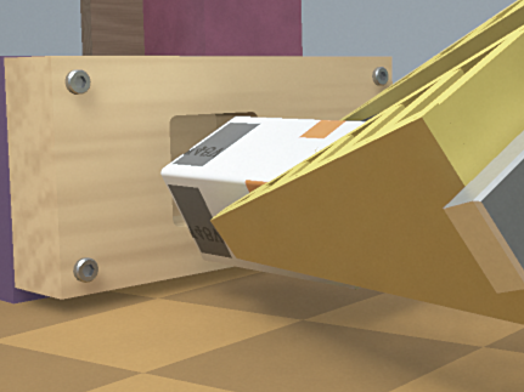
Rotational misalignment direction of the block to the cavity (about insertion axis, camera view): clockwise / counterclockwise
counterclockwise
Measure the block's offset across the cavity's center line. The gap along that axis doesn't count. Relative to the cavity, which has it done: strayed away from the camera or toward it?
toward
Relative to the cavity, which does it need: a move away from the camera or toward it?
away
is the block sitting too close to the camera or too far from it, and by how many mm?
too close to the camera, 6.6 mm
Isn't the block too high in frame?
No
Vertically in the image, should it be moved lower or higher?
Higher
